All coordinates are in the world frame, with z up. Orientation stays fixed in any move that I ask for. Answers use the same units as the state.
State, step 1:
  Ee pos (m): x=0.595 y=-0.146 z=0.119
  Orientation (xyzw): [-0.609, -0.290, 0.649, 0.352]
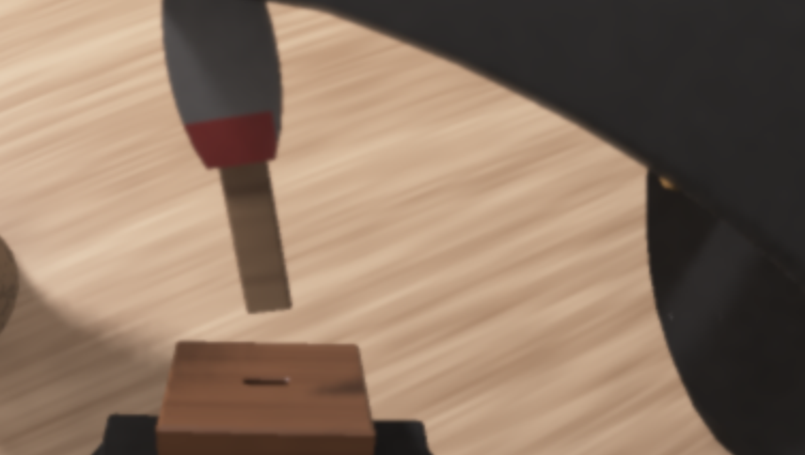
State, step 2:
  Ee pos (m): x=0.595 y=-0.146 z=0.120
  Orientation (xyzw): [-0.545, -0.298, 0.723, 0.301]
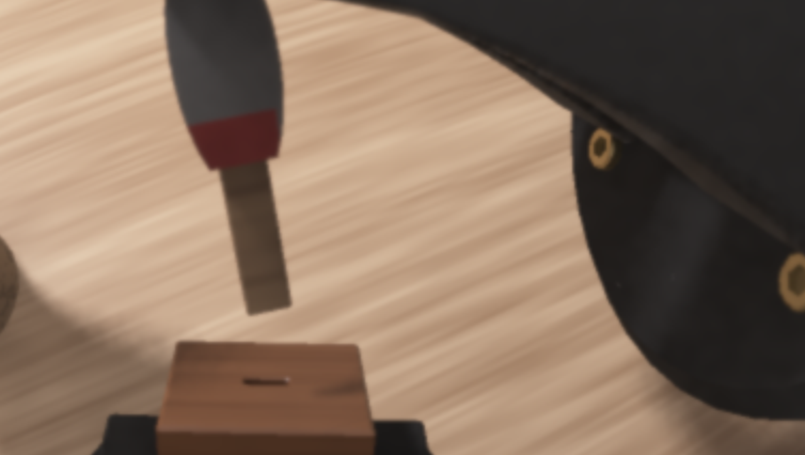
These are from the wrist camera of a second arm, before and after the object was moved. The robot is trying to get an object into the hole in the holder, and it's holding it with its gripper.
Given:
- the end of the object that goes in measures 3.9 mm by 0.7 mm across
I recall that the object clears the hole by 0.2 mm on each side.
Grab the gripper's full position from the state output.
x=0.595 y=-0.146 z=0.120
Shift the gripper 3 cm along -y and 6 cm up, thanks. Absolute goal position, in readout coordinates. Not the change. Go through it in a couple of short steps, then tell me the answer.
Now at x=0.595 y=-0.146 z=0.120
Move by x=0.000 y=-0.030 z=0.060
x: 0.595 + 0.000 = 0.595
y: -0.146 - 0.030 = -0.176
z: 0.120 + 0.060 = 0.180
Final answer: x=0.595 y=-0.176 z=0.180
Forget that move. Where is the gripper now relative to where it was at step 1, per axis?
x=0.000 y=0.000 z=0.001
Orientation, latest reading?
[-0.545, -0.298, 0.723, 0.301]
